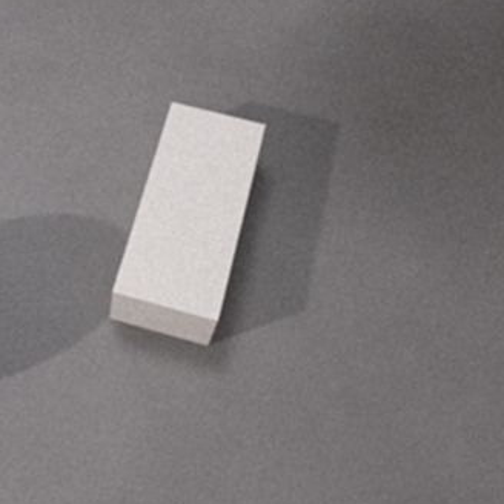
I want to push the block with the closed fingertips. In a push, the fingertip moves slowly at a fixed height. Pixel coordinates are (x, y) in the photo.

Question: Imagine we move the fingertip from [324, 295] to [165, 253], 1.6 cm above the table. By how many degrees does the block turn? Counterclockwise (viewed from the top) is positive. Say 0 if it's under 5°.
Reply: -31

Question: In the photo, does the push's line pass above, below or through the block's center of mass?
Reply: Below it

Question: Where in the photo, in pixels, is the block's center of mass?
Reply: [189, 219]

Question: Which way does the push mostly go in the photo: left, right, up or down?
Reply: left
